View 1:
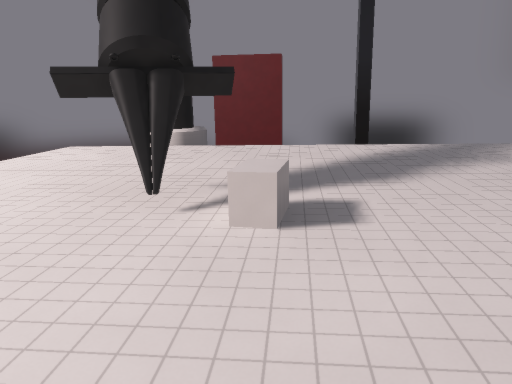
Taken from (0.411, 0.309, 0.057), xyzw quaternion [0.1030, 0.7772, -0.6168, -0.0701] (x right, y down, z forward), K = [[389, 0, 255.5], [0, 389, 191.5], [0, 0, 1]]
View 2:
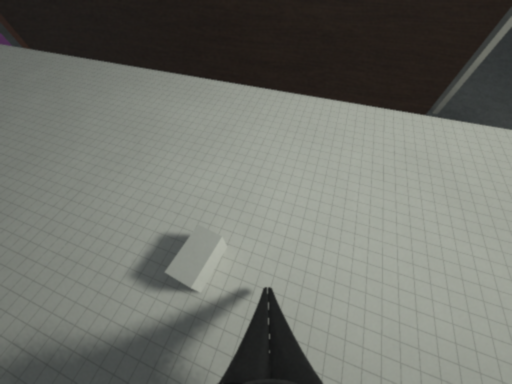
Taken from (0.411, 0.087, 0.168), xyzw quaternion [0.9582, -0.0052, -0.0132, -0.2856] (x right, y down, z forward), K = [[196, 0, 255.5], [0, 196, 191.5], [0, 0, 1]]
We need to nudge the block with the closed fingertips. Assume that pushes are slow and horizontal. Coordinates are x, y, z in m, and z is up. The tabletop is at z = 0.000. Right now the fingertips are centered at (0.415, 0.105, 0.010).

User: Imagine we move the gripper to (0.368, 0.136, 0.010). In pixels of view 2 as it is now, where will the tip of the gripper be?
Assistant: (208, 248)

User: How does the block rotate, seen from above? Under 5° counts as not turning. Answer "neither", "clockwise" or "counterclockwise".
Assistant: counterclockwise
